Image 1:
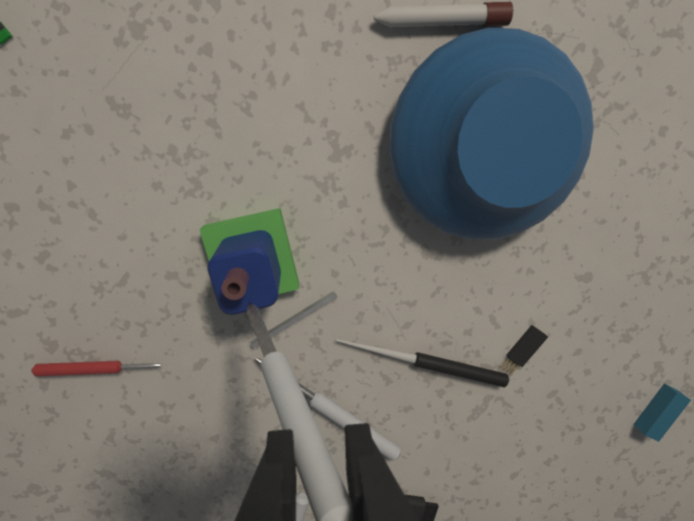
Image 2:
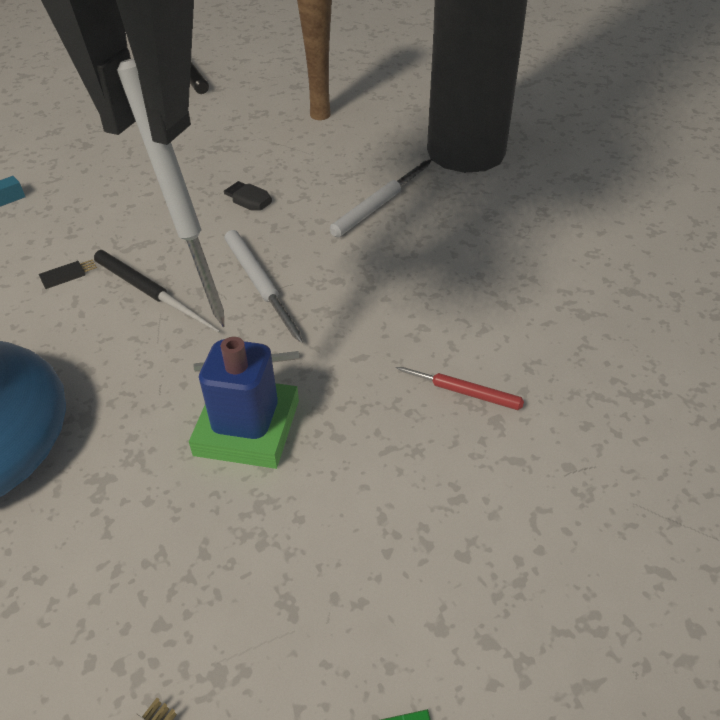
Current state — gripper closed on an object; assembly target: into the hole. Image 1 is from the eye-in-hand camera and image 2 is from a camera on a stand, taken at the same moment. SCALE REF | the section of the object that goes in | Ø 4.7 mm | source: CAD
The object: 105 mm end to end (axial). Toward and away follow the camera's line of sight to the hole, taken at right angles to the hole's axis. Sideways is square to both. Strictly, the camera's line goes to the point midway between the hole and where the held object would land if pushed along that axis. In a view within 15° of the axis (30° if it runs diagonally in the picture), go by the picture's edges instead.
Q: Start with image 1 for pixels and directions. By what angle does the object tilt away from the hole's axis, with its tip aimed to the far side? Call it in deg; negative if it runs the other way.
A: -2

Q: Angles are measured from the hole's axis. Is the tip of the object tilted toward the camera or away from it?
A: toward

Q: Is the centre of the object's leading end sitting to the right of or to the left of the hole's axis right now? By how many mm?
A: Right, 8 mm

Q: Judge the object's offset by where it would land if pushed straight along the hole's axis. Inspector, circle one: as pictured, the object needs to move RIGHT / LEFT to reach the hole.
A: Left

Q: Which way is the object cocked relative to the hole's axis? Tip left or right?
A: Left

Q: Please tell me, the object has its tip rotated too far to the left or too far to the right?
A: Too far to the left.

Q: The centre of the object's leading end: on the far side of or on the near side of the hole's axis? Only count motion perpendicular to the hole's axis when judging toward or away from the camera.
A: Far side

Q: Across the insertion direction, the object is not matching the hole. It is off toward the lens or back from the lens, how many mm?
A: Back from the lens, 2 mm.
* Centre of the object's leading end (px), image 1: [249, 302]
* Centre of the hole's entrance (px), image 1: [233, 288]
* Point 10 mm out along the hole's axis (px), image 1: [230, 297]
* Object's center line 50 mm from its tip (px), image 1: [280, 378]
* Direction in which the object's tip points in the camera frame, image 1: [-0.36, -0.40, 0.84]
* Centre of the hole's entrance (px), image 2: [232, 344]
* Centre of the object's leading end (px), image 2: [223, 326]
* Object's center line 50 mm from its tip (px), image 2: [182, 213]
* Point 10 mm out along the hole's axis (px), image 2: [229, 326]
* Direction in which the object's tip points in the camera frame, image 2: [0.21, 0.83, 0.52]
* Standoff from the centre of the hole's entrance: 3 mm
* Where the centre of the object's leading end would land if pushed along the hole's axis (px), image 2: [225, 333]
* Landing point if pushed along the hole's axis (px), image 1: [250, 299]

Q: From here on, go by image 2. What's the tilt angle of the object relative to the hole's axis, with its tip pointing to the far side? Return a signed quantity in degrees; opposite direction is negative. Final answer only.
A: -16

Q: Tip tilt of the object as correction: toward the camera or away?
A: As correction, the tip should be tilted 16° away from the camera.

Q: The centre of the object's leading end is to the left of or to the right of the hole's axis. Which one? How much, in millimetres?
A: Left, 2 mm

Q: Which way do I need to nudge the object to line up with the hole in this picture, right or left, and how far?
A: Right, 2 mm
